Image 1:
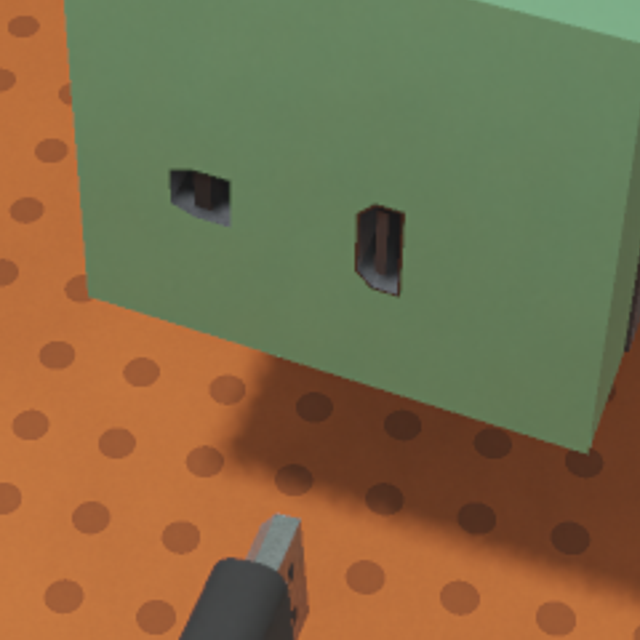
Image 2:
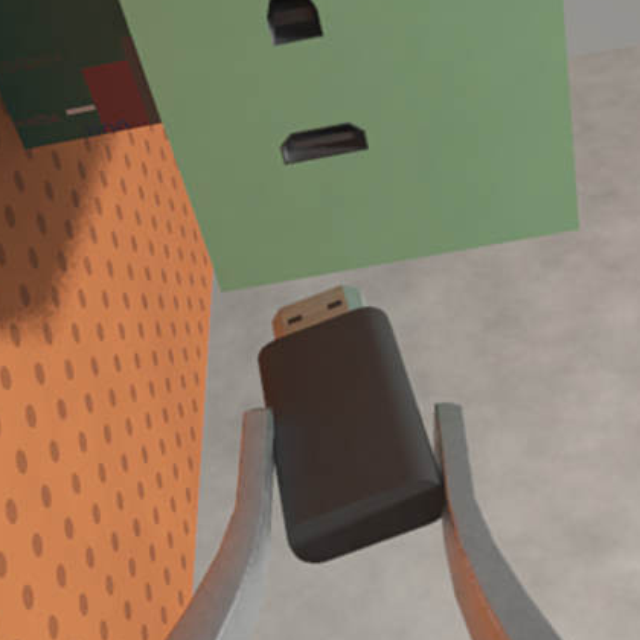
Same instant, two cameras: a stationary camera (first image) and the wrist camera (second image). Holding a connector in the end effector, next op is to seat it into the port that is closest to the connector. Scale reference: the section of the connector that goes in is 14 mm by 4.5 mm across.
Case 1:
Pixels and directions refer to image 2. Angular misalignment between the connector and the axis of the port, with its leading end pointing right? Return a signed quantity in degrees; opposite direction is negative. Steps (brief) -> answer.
Leading end at x=315, y=306
30 mm back along its center line: x=349, y=443
If it were straight, that would be at x=314, y=445
The difference has a component of 35.1 px right
At about 7.82 px/mm, that's 35.1 / 7.82 = 4.5 mm
Its tail end leans asin(4.5 / 30) = 9° that way, so its leading end points left
Answer: -9
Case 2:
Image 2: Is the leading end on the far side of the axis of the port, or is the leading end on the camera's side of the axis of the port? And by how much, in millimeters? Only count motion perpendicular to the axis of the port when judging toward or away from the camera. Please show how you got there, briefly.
Image 2: leading end at x=315, y=306, port at x=323, y=142
Image 1: leading end at x=285, y=560, port at x=379, y=248
Let g be the gap along the axis, d the offset away from image 2's camera, and s the offset to the right in image 2
s ≈ -1.0 mm
In image 2 it looks 23.8 mm out along the axis: 0.46 g + 0.89 d = 23.8
In image 1 it looks 33.8 mm out along the axis: 0.79 g - 0.01 d - 0.62 s = 33.8
Solving: g = 42.1 mm, d = 5.0 mm
Answer: far side, 5.0 mm
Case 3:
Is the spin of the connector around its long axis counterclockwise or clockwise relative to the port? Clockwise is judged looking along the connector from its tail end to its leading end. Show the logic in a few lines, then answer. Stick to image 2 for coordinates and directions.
Across its leading end, its midline runs from x=272, y=322 to x=359, y=289
Matched to the port, that would run from x=270, y=318 to x=361, y=294
So it's rolled about 7° counterclockwise
Answer: counterclockwise
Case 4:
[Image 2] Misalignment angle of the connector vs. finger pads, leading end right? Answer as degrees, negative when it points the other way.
-9
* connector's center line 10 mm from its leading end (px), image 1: x=254, y=630
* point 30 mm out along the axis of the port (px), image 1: x=287, y=446
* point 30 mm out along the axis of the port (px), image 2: x=322, y=234
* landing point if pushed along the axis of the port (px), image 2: x=317, y=166
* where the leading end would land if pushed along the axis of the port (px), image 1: x=414, y=270
